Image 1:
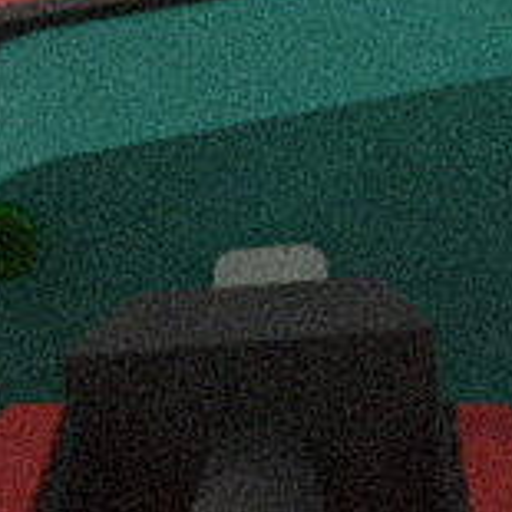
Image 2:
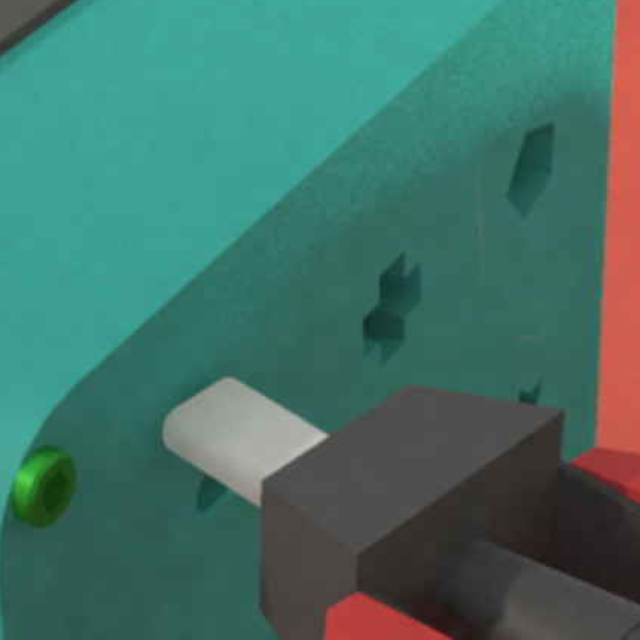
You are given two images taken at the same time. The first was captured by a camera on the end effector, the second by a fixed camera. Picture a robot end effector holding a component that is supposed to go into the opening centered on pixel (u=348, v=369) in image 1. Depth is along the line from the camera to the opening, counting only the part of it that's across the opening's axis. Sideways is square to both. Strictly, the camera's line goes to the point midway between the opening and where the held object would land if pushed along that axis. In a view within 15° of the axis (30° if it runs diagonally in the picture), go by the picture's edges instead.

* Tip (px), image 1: (270, 268)
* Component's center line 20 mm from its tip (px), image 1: (263, 404)
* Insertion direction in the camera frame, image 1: [-0.19, -0.33, 0.93]
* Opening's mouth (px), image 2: (229, 474)
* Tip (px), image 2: (198, 411)
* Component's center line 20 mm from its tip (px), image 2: (385, 527)
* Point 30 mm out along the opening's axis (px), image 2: (549, 603)
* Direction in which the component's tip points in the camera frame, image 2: [-0.67, -0.37, 0.64]
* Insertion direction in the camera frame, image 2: [-0.80, -0.26, 0.54]
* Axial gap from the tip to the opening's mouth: 0.001 m
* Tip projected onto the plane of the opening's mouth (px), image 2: (189, 407)
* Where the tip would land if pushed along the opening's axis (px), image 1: (269, 263)
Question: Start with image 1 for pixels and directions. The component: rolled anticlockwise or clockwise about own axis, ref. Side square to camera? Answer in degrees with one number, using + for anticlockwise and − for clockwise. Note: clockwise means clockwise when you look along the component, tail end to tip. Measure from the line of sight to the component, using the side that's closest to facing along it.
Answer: 9
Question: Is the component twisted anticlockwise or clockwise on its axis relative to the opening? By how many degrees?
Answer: 2° clockwise
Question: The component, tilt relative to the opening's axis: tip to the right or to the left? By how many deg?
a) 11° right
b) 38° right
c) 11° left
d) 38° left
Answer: a
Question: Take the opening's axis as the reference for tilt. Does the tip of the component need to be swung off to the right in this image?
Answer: No.
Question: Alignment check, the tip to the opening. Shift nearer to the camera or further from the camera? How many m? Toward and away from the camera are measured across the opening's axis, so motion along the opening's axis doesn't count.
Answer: 0.012 m further
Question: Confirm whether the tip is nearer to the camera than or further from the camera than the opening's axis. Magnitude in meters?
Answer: 0.012 m nearer
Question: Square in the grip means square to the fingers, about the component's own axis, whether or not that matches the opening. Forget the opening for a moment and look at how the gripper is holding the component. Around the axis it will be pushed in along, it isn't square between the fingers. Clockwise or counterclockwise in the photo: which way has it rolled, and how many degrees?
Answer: counterclockwise, 5 degrees
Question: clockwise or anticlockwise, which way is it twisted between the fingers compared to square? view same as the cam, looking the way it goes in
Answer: anticlockwise
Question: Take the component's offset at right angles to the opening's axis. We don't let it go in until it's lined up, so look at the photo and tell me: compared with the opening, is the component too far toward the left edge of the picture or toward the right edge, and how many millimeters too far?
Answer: Toward the left edge, 3 mm
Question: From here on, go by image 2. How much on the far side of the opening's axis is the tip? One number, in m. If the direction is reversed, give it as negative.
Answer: -0.011
